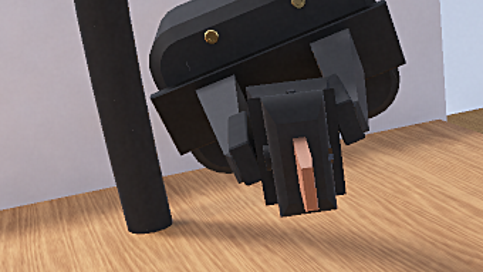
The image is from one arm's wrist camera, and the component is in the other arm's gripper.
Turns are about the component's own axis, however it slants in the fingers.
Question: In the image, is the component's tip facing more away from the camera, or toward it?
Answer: toward

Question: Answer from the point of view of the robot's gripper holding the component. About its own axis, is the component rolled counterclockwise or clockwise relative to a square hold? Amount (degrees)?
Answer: counterclockwise, 15°

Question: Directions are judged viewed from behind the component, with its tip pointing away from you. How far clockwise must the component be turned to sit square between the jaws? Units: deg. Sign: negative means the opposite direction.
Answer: 15

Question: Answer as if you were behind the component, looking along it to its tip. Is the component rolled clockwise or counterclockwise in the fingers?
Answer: counterclockwise
